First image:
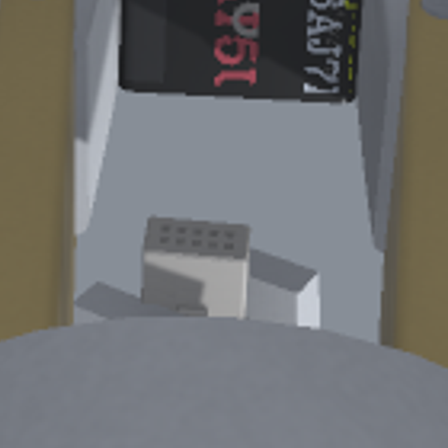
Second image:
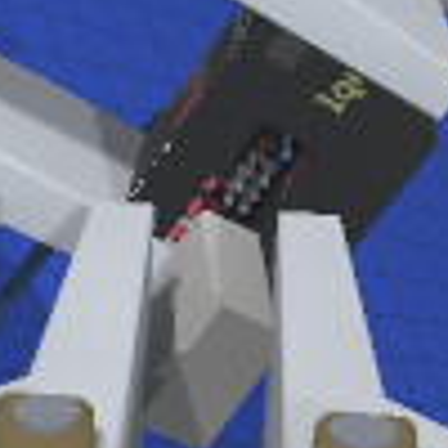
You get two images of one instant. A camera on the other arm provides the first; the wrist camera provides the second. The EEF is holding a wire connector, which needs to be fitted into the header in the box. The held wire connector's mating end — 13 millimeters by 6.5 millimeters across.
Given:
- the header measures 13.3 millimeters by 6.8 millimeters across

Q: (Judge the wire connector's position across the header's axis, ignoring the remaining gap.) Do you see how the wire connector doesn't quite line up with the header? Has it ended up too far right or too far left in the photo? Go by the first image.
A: It's ended up too far left.

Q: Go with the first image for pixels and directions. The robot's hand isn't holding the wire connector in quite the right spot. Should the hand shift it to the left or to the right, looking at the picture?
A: It should shift it to the right.

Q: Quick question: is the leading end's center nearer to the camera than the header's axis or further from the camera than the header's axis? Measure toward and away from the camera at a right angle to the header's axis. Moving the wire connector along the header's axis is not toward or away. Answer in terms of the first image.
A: nearer

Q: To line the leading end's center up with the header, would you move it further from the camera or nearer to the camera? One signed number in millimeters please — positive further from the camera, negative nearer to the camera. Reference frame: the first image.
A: 4.3

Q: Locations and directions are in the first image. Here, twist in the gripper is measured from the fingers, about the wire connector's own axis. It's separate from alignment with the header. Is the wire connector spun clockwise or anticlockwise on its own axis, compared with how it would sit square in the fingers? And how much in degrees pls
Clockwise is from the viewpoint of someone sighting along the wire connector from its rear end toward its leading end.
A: clockwise, 29°

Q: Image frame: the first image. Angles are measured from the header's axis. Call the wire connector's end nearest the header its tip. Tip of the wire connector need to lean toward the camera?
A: No
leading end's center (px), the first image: (197, 237)
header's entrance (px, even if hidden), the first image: (220, 59)
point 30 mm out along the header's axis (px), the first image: (210, 276)
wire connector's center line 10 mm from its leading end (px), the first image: (194, 297)
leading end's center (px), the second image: (196, 270)
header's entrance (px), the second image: (256, 184)
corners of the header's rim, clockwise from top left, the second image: (265, 120), (318, 154), (247, 246), (195, 213)
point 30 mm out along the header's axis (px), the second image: (239, 322)
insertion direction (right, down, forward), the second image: [0.10, -0.40, 0.91]
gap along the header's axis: 21.9 mm
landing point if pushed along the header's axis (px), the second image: (213, 175)
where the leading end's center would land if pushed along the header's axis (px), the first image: (203, 74)

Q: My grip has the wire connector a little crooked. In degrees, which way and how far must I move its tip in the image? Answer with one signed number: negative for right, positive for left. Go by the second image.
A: -10°

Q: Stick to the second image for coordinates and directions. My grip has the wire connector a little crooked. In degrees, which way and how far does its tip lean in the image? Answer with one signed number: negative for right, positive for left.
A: 10°

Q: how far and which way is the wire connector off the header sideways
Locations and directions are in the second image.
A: 4.7 mm left

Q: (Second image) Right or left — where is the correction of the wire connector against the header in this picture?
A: Right
